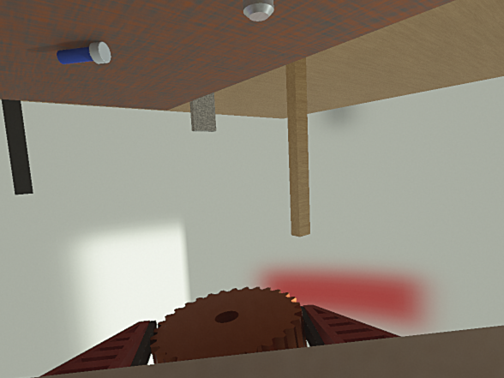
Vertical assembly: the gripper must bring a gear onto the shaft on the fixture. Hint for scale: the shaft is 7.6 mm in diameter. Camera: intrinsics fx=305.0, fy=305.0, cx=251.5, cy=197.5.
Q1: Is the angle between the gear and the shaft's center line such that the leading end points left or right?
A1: Left
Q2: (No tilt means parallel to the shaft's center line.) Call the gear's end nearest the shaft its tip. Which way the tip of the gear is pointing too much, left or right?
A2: It points too much to the left.
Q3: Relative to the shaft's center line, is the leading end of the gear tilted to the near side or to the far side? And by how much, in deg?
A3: Far side, 3°
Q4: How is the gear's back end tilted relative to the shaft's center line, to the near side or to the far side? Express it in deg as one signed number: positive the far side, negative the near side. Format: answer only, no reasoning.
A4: -3
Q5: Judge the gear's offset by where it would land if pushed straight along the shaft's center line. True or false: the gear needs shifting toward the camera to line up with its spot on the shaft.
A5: True
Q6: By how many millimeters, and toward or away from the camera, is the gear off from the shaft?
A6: 22 mm away from the camera.
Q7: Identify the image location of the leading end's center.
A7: (226, 316)
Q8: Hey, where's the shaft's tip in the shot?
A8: (258, 16)
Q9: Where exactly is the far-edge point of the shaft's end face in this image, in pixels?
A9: (258, 21)
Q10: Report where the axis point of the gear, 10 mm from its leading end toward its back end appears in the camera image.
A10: (231, 343)
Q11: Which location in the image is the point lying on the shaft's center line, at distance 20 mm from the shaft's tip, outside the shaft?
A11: (262, 99)
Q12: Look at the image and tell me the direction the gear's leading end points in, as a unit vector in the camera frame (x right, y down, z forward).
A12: [-0.17, -0.98, -0.08]
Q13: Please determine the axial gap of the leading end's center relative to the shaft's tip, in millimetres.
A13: 90 mm
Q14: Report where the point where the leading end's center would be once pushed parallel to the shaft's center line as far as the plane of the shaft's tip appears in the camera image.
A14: (210, 50)
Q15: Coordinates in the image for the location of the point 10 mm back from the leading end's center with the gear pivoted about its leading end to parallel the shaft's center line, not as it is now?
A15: (228, 342)
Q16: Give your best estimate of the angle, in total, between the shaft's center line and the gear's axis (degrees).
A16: 7°
